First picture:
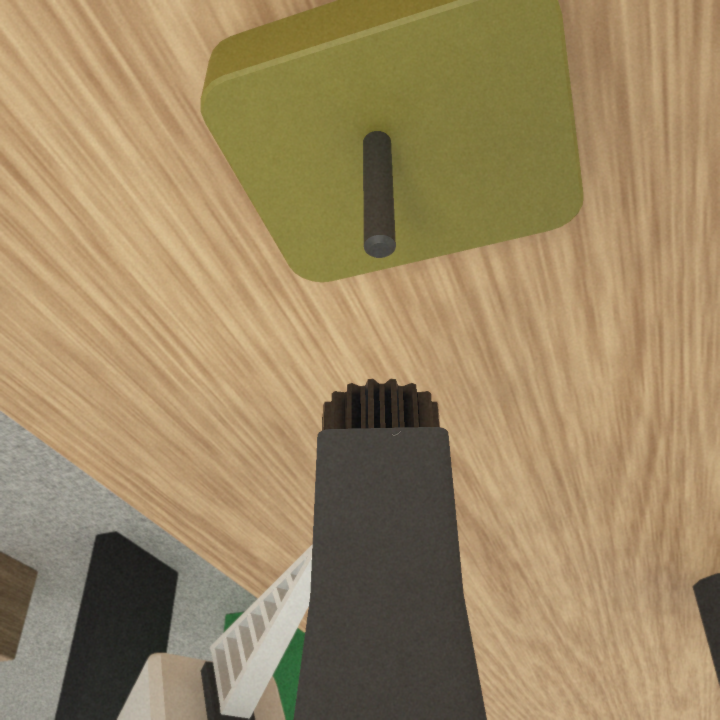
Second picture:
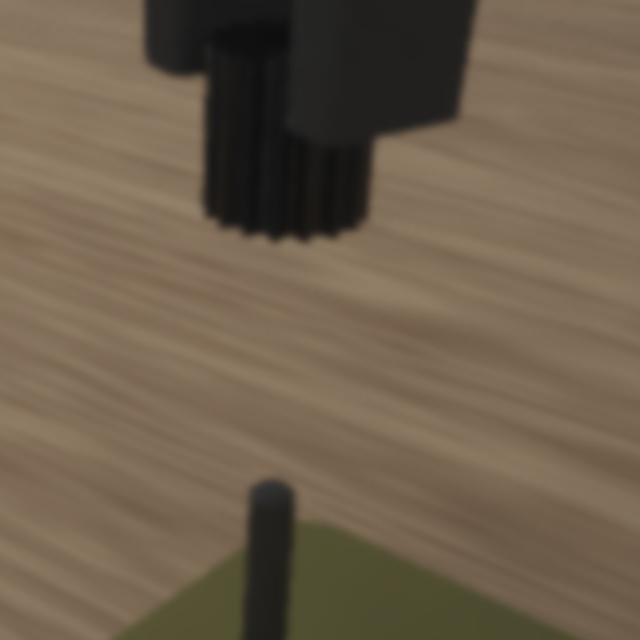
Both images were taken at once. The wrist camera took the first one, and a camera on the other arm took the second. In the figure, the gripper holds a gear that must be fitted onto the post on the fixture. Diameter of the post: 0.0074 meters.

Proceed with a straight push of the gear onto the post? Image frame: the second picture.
Yes. It's lined up and straight, so guide it straight on.
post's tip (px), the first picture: (379, 250)
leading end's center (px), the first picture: (380, 412)
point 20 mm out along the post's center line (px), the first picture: (381, 317)
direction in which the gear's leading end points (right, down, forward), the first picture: [0.00, -0.80, 0.61]
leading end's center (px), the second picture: (285, 211)
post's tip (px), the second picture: (273, 486)
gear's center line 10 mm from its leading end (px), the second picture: (289, 137)
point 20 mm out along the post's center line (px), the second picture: (280, 368)
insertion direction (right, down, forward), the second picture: [-0.02, 0.85, 0.53]
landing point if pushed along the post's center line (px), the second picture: (269, 487)
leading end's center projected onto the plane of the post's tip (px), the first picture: (376, 250)
